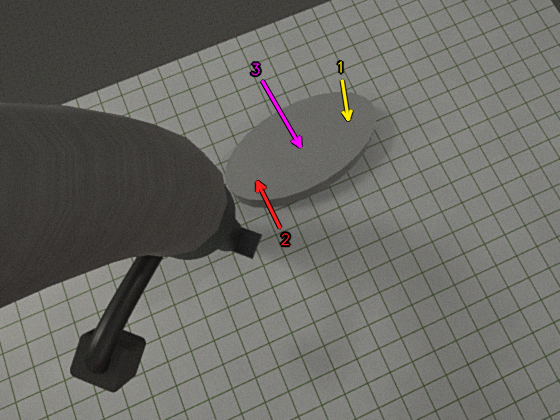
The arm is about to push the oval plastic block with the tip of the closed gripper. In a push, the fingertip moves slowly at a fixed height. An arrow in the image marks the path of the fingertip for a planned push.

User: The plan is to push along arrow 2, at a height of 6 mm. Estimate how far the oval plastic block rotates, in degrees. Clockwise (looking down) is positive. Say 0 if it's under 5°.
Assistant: 22

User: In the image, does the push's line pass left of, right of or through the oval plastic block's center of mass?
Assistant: Left of it

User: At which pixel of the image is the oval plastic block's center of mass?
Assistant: [302, 150]

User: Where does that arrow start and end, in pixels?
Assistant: From [279, 227] to [257, 182]
